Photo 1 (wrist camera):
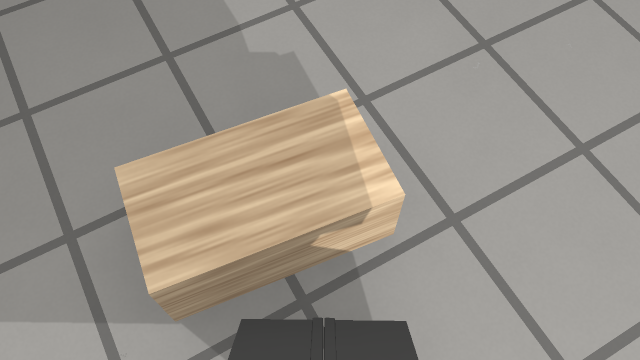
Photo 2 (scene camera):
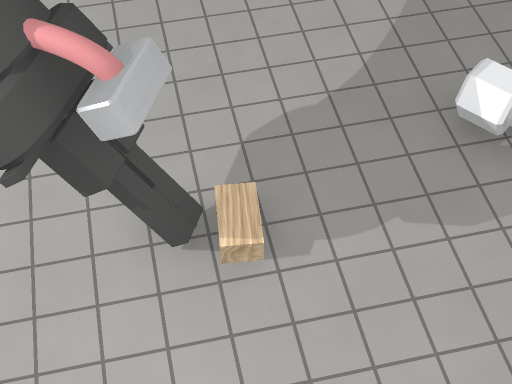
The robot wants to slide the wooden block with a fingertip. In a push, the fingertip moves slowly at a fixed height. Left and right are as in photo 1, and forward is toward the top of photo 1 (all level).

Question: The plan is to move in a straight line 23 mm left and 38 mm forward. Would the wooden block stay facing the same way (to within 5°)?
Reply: No.

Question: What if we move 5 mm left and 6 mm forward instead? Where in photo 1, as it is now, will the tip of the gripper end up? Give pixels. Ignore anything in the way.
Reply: (297, 320)
